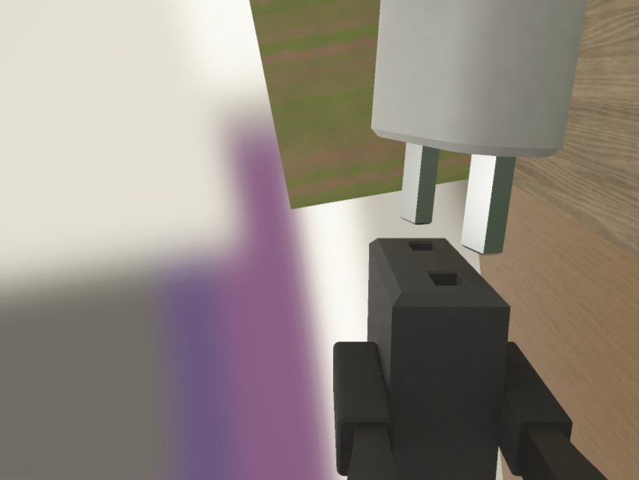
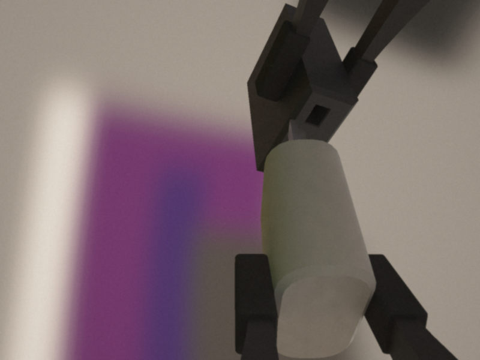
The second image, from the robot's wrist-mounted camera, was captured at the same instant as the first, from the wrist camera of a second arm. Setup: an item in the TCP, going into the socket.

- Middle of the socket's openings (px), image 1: (434, 260)
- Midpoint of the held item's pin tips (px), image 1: (444, 234)
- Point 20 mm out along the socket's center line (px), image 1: (439, 152)
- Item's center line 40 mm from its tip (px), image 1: (470, 11)
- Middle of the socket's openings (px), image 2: (301, 140)
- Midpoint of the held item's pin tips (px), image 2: (291, 153)
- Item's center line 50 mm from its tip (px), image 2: (311, 280)
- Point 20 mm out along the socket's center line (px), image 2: (310, 182)
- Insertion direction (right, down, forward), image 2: [-0.05, -0.71, 0.70]
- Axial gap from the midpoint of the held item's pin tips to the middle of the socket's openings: 4 mm
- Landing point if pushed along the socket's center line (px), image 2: (289, 145)
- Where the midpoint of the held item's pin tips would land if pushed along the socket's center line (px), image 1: (443, 255)
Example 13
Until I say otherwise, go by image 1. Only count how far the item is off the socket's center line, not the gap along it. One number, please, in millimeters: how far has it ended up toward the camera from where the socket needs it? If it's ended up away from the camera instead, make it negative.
-4 mm
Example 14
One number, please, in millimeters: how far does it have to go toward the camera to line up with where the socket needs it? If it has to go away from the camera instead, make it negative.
+4 mm
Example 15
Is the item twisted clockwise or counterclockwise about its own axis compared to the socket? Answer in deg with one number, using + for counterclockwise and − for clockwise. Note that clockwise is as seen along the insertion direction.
21
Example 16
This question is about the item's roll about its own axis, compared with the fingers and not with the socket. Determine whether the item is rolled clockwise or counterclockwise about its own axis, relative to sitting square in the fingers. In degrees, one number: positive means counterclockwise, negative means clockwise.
0
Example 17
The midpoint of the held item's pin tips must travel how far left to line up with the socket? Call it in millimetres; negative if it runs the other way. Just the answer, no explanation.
2
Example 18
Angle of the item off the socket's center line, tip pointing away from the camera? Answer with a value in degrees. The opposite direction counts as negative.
1
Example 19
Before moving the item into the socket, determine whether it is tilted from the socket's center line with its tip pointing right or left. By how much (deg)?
Left, 3°
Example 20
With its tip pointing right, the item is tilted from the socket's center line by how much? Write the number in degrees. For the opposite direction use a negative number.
-3
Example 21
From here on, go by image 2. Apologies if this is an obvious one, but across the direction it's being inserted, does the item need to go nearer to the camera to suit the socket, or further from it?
nearer
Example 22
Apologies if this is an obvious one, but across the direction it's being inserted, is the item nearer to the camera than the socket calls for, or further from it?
further
